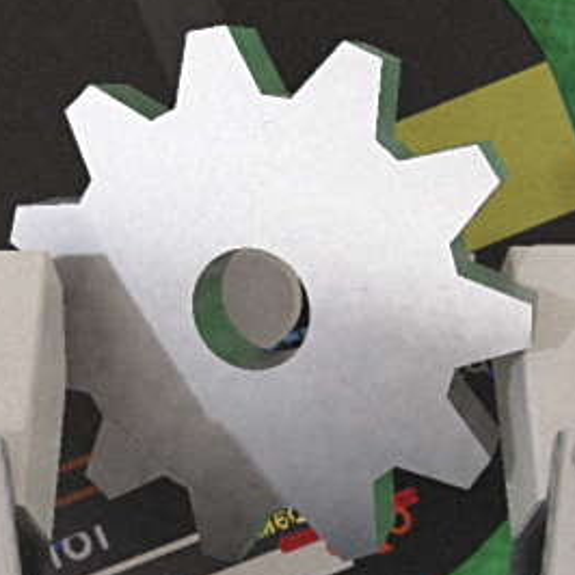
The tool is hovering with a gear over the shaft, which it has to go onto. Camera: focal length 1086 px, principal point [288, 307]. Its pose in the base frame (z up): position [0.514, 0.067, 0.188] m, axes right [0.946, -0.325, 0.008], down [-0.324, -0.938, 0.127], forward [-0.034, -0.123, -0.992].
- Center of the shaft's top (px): [248, 300]
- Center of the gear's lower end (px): [276, 294]
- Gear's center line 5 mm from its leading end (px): [262, 302]
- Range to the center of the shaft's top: 13.6 cm
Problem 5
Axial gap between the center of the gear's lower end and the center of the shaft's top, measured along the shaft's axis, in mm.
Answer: Can't tell exactly when looking along the axis: roughly 0 to 13 mm. A side view would help.
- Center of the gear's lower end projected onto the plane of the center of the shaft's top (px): [276, 285]
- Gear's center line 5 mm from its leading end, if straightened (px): [276, 299]
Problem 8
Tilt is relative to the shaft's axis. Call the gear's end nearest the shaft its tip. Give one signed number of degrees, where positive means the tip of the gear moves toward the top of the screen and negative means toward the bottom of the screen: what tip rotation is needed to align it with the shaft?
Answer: -5
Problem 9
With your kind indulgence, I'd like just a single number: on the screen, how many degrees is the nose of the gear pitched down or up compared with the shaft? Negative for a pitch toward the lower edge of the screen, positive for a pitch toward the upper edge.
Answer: +5°
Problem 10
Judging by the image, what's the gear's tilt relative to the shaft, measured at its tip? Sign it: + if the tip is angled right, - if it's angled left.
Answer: 18°
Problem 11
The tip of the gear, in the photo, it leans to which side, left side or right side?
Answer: right
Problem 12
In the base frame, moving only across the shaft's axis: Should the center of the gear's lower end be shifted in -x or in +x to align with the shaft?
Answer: -x
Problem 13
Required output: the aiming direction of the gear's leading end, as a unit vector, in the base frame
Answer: [0.32, -0.02, -0.95]
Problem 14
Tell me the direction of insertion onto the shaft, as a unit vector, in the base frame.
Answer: [0.00, 0.00, -1.00]
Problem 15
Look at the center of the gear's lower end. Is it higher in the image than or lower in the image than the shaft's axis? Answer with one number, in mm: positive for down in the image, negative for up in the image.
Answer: -1.9
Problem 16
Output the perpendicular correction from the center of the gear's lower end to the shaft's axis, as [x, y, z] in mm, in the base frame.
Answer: [-3.9, -0.7, 0.0]
